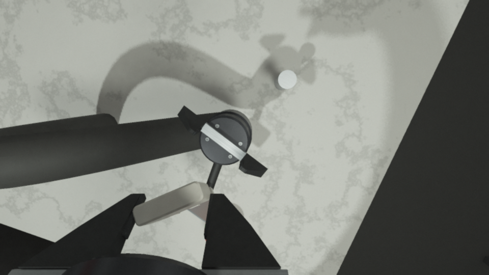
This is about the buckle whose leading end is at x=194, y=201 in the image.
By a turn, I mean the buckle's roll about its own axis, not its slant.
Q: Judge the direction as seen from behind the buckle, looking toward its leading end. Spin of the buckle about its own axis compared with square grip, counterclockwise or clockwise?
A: Counterclockwise
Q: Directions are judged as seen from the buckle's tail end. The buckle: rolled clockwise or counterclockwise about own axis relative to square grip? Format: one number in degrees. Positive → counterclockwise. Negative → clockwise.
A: 22
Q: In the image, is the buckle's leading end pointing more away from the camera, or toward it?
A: Away
